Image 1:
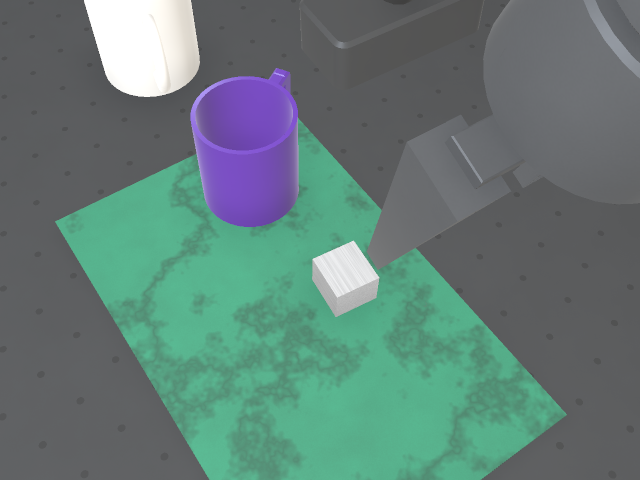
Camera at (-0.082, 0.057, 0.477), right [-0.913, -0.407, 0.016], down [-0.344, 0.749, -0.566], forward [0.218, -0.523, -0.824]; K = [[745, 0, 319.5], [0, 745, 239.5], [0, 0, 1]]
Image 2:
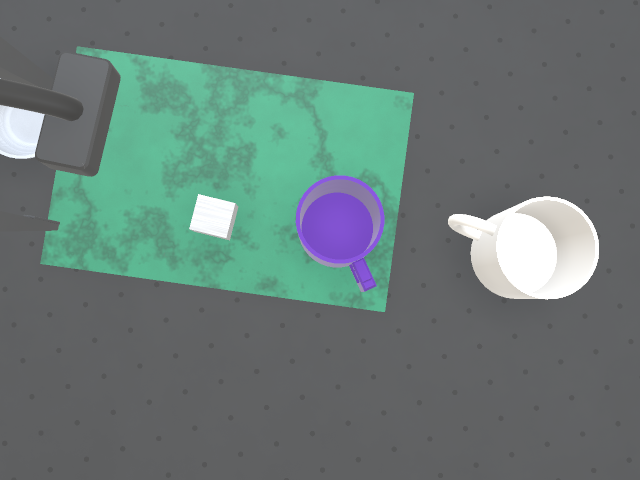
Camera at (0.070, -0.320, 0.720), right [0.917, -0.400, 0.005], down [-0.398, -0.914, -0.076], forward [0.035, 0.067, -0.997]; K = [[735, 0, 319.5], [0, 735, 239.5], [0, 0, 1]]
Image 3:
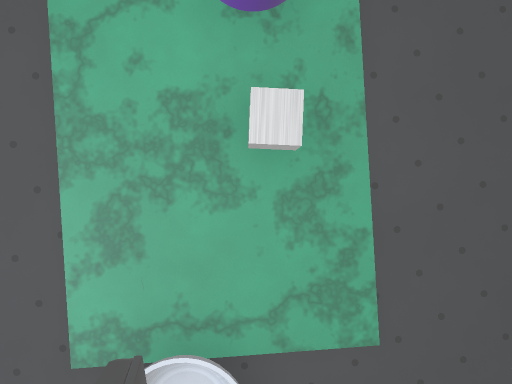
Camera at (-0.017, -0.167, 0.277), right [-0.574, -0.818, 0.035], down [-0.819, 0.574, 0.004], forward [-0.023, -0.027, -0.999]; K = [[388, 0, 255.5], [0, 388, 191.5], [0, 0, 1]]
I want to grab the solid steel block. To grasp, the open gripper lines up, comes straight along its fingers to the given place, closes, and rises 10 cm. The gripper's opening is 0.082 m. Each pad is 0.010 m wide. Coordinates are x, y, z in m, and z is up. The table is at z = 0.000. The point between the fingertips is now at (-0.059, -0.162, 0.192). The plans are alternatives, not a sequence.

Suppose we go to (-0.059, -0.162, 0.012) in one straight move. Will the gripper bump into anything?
No

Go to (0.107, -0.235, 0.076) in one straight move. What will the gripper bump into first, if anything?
The mug

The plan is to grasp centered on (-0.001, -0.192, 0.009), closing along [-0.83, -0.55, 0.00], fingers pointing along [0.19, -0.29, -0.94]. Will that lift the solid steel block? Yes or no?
No
